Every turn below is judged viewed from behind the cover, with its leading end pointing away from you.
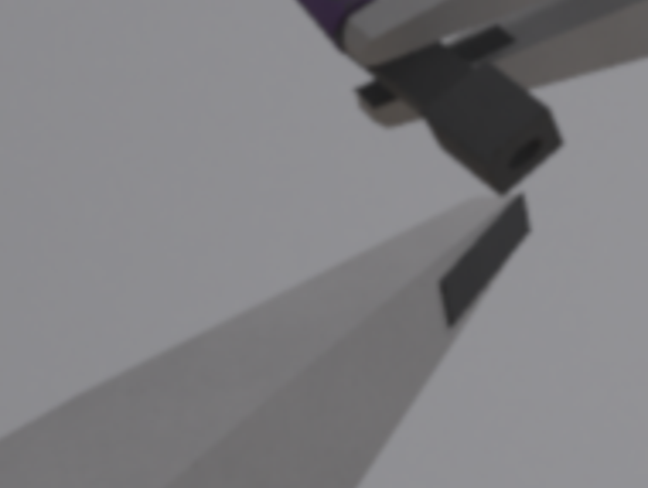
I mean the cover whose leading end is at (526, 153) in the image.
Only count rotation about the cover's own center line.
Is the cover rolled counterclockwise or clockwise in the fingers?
clockwise
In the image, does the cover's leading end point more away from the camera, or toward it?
toward
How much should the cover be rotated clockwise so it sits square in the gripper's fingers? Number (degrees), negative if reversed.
-14
